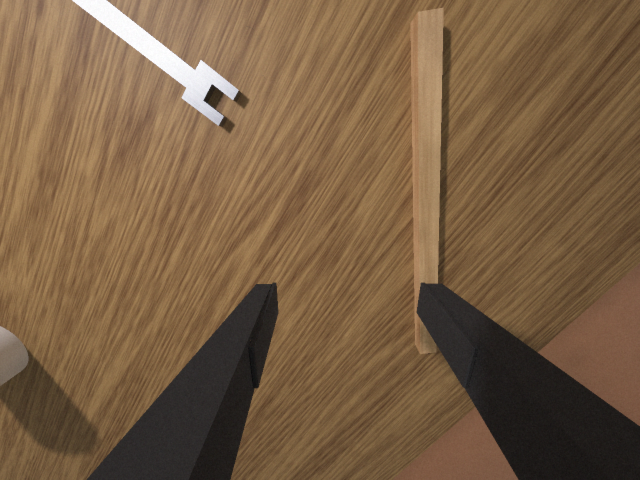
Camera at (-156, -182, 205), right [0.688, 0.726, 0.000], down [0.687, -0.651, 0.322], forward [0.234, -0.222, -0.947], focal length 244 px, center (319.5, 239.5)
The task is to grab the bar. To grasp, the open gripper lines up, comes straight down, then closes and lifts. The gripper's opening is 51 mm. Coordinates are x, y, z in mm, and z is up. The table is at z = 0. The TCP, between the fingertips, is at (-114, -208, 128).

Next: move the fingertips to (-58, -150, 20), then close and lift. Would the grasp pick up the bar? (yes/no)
no

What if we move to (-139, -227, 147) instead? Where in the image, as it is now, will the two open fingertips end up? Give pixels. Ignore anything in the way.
(158, 315) and (337, 315)

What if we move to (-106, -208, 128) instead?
(293, 311) and (431, 311)

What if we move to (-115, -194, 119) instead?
(306, 260) and (439, 259)

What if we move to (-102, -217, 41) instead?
(301, 248) and (372, 248)
